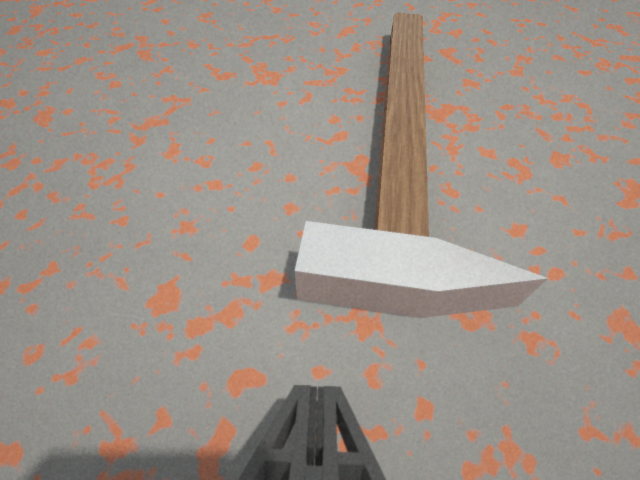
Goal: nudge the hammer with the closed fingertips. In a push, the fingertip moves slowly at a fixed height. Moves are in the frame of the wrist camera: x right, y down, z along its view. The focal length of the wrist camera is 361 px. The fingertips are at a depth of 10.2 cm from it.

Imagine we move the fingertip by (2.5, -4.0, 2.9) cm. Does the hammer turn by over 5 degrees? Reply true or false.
false

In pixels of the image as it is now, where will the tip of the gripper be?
(387, 251)

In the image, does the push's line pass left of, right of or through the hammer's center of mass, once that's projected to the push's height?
Through it
